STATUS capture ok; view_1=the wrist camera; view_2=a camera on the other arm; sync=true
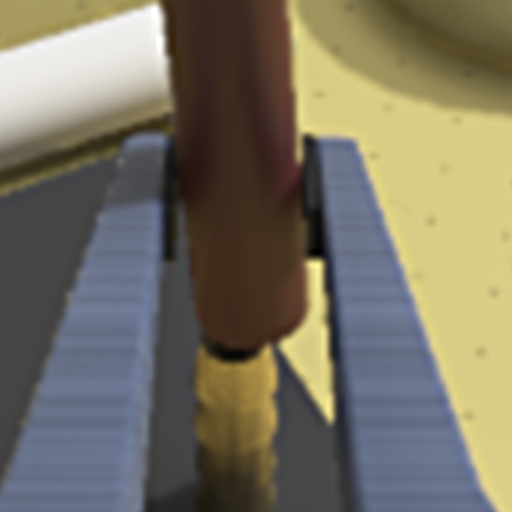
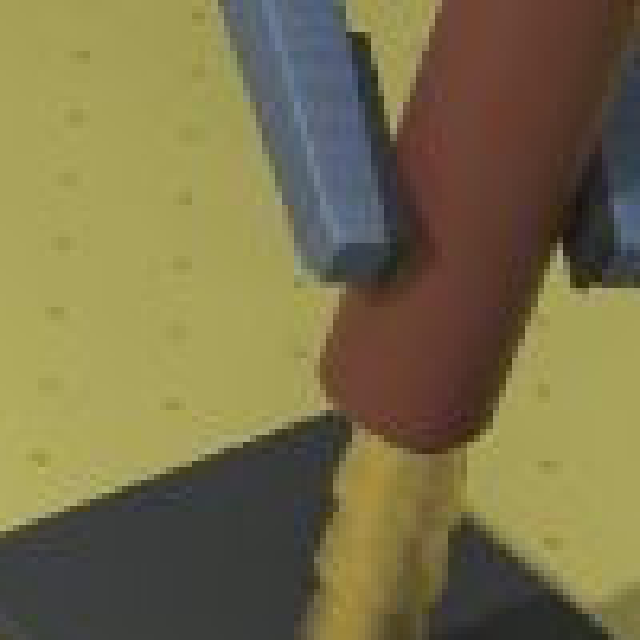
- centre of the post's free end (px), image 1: (234, 337)
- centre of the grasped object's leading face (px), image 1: (252, 306)
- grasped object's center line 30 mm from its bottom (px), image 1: (230, 66)
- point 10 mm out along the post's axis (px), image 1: (234, 265)
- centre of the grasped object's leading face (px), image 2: (404, 393)
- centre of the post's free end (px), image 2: (416, 422)
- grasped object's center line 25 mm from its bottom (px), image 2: (519, 68)
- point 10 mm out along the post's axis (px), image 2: (449, 294)
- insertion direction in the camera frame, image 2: [-0.11, 0.81, 0.57]
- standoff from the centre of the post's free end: 3.1 mm
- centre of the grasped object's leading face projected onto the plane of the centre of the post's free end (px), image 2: (394, 433)
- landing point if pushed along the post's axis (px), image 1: (252, 328)

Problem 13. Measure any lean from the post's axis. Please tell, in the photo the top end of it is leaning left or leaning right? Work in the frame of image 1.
left

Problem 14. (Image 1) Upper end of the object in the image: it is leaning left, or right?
left

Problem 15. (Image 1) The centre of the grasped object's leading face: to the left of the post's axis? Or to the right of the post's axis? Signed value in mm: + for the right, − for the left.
1.8

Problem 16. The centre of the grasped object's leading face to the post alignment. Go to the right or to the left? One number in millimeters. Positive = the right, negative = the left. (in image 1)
-1.8

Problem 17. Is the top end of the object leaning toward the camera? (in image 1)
No

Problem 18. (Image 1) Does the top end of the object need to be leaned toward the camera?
Yes
